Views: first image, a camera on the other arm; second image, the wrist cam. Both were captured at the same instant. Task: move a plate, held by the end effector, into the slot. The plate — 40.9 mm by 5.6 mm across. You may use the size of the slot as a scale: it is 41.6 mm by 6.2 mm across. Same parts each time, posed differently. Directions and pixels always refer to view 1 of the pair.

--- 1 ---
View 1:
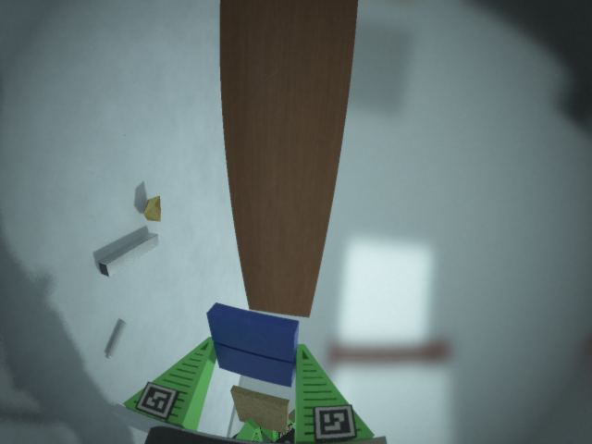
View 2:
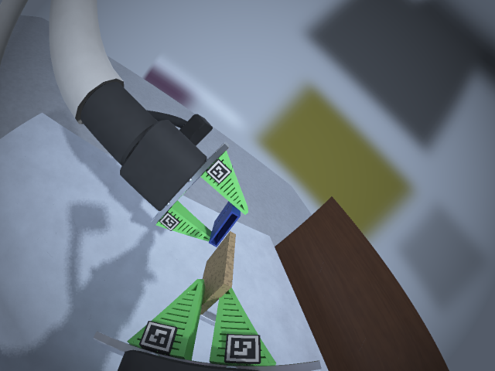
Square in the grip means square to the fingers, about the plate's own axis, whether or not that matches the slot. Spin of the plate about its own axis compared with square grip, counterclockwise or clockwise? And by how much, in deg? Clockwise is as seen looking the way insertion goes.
Clockwise, 31.4°
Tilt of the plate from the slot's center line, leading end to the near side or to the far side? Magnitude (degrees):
0.0°
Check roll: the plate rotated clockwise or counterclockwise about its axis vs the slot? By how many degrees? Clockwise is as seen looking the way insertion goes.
0.0°
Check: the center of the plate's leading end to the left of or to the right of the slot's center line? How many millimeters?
0.0 mm
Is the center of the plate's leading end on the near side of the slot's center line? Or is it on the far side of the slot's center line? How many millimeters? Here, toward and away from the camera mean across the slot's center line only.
0.0 mm

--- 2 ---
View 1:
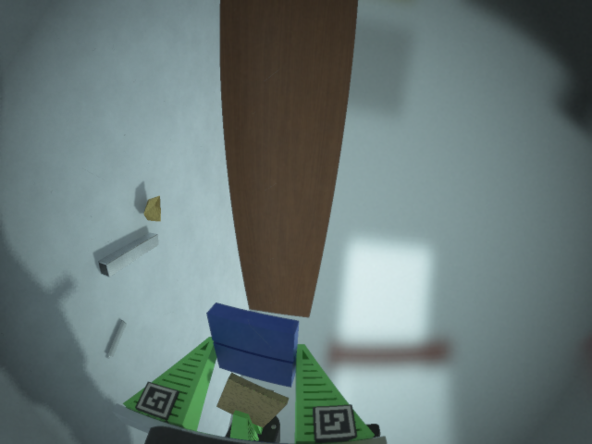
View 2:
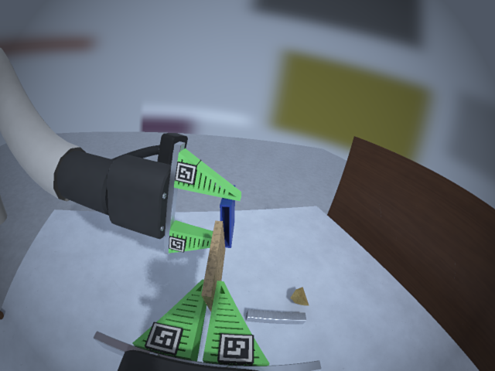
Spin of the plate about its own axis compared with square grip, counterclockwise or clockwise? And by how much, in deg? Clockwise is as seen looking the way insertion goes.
Counterclockwise, 0.2°
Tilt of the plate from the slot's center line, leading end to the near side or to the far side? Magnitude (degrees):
Near side, 7.1°
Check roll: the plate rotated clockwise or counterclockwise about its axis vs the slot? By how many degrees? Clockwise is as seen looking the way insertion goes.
0.0°
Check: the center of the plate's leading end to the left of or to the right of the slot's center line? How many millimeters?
Right, 0.4 mm
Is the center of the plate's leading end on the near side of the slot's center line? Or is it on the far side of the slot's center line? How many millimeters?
Near side, 2.8 mm
